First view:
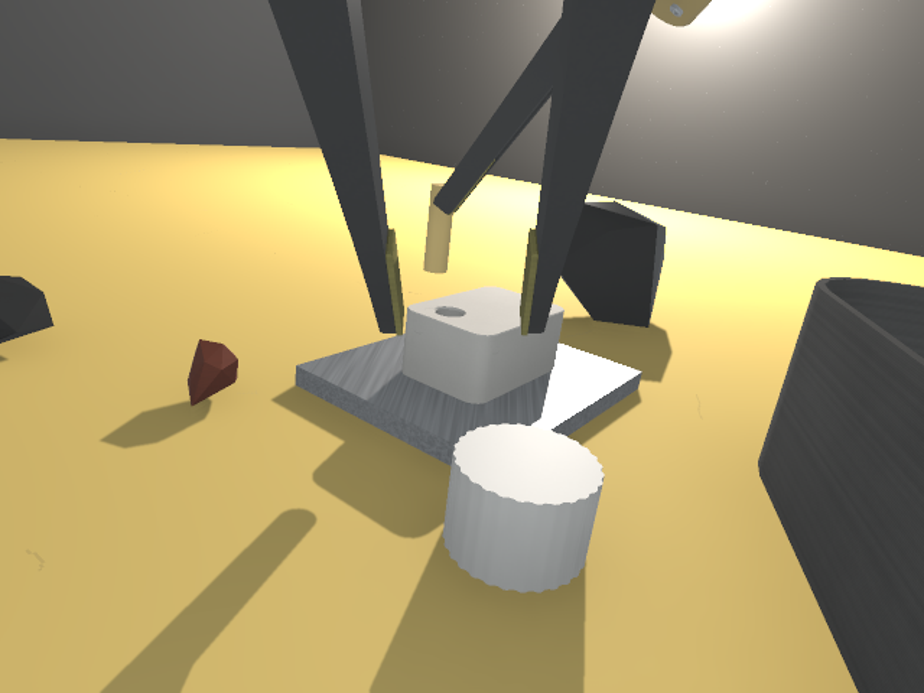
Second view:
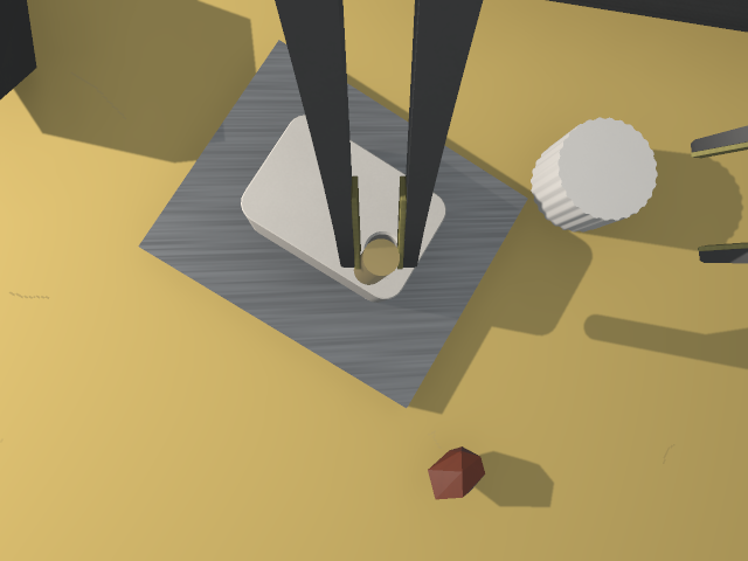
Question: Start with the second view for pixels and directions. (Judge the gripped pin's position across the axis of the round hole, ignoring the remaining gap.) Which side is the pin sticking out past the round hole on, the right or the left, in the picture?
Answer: left

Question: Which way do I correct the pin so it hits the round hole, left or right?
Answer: right

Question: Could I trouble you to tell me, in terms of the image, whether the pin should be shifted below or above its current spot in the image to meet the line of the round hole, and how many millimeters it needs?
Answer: Above, 7.8 mm
